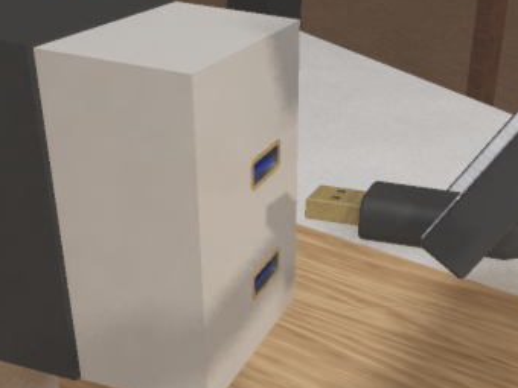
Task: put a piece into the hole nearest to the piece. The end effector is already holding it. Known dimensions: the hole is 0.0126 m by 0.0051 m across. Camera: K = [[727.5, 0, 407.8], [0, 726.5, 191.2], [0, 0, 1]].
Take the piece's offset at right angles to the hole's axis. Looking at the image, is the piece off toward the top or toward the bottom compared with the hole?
It's off toward the bottom of the image.
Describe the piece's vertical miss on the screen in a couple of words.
Too far down
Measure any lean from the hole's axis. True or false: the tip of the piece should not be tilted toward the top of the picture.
False
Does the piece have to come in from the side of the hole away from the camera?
Yes
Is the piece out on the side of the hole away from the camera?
Yes
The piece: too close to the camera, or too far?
Too far
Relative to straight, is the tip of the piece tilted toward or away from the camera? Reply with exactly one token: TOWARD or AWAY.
TOWARD
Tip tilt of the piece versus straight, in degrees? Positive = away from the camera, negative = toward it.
-6°
